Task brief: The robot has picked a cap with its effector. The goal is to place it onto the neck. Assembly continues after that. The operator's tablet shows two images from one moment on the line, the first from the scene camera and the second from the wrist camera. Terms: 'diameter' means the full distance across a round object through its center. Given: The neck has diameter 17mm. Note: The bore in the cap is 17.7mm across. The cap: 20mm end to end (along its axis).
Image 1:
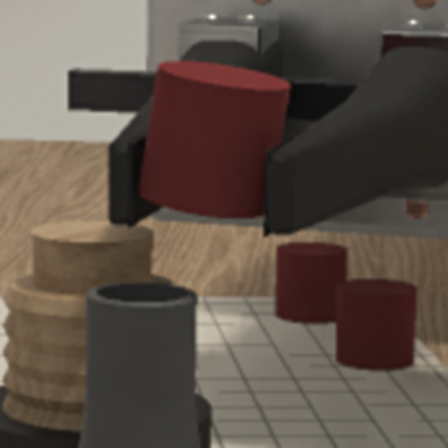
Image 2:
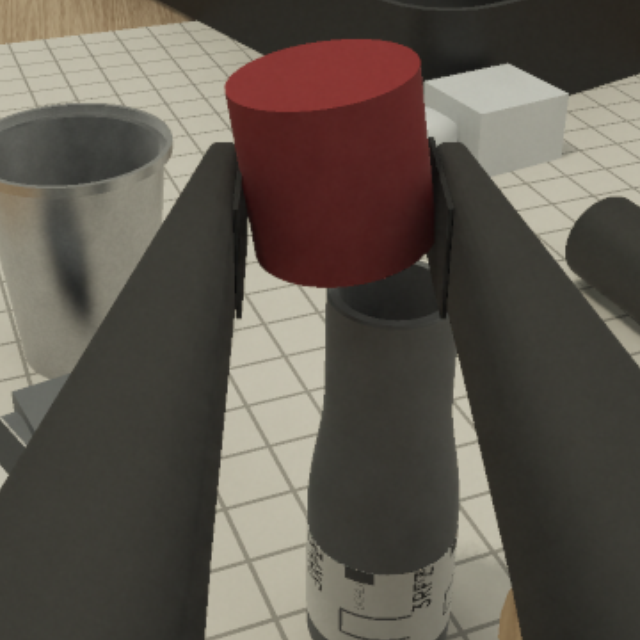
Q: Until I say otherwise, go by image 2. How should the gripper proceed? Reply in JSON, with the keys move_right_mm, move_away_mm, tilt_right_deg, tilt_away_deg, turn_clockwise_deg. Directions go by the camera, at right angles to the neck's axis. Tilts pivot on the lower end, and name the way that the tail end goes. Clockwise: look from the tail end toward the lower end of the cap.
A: {"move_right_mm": 5.9, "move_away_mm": 10.8, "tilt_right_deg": 8, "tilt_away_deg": -1, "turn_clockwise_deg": 0}
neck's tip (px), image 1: (141, 292)
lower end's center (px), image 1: (203, 201)
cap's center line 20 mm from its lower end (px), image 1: (223, 75)
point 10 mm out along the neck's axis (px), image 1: (142, 228)
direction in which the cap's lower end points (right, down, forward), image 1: [-0.14, 0.96, 0.25]
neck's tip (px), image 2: (393, 289)
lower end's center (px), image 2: (345, 241)
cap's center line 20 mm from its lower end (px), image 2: (321, 73)
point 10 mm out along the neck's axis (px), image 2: (397, 219)
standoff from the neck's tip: 12.9 mm
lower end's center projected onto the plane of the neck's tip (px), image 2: (343, 336)
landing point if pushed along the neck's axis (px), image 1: (201, 283)
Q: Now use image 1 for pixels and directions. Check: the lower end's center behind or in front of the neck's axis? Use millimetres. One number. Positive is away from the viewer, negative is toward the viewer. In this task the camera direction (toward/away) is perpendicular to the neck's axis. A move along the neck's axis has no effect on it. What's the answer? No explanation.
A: 8.1
